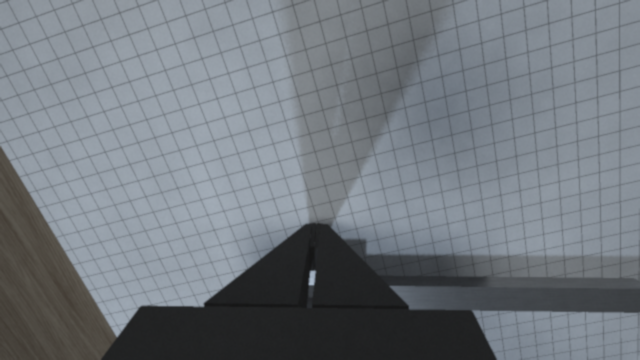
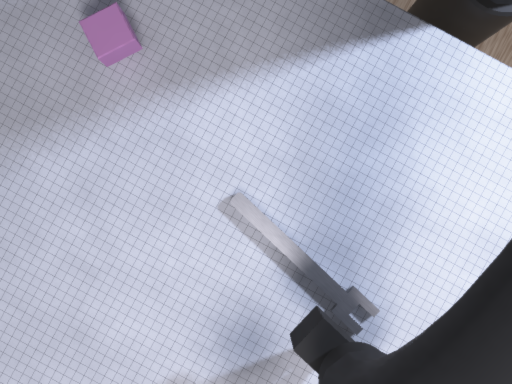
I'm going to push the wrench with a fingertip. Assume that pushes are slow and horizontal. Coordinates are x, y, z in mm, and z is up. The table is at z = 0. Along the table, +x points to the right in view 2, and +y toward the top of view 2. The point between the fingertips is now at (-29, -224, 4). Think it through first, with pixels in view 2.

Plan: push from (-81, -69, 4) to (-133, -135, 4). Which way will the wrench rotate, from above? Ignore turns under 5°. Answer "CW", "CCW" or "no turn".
Center of mass: (307, 265)
Path: (279, 175) to (224, 246)
Looking along the push, its line passes 73 mm right of the center of mass.
Pushing on the right turns it counterclockwise.
Answer: CCW
